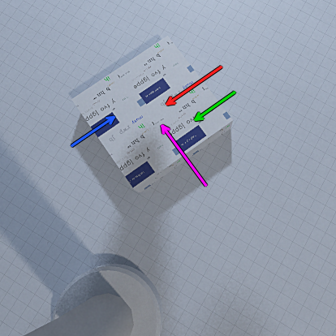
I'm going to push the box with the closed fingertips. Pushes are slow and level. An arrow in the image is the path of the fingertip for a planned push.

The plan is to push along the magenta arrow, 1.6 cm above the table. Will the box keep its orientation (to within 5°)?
Yes.
